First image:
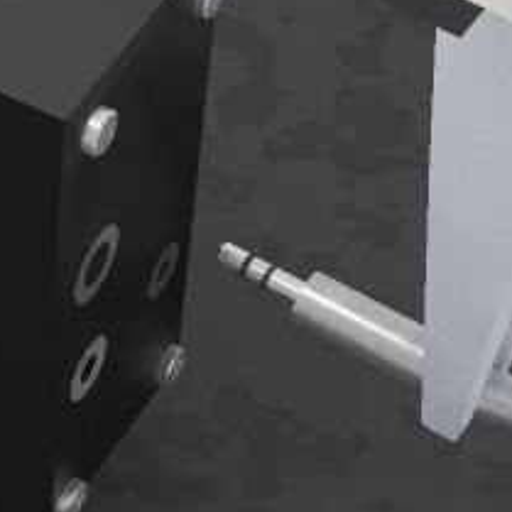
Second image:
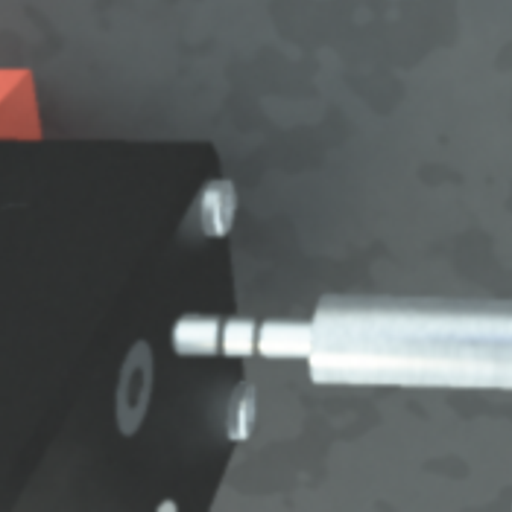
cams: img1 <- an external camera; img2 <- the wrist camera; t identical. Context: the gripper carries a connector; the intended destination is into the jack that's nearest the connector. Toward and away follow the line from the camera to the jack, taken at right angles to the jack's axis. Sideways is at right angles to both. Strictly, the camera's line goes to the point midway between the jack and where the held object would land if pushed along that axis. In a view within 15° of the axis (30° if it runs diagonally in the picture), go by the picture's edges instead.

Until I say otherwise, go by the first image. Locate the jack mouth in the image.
x=163, y=269
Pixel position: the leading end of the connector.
x=219, y=251
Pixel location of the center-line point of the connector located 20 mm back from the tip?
x=342, y=315
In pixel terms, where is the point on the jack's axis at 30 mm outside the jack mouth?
x=353, y=356
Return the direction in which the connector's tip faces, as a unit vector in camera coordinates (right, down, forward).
[-0.83, -0.45, 0.33]
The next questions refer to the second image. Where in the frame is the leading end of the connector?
x=176, y=333
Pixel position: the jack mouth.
x=134, y=387
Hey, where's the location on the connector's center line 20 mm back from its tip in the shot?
x=381, y=339
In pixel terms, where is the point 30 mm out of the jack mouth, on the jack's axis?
x=432, y=395
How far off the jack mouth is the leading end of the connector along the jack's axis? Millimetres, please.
5.2 mm
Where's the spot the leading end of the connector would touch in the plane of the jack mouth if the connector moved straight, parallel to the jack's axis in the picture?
x=124, y=332
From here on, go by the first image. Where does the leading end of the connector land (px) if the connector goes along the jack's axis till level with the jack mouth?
x=187, y=236
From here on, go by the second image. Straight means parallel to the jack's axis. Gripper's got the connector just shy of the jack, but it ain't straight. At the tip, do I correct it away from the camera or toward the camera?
Away
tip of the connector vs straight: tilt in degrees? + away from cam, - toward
-3°
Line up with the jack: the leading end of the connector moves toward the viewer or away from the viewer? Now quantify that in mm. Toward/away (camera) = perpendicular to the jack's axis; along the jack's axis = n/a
4.9 mm away
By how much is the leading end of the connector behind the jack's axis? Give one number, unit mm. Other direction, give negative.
-4.9
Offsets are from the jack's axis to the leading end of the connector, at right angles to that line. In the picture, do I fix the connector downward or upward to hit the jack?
Fix it downward in the picture.
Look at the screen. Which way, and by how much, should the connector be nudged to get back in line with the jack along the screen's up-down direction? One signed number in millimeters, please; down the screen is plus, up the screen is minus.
+5.0 mm
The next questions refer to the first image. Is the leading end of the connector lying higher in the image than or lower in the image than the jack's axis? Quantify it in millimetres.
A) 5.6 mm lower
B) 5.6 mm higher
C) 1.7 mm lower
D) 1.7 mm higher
B
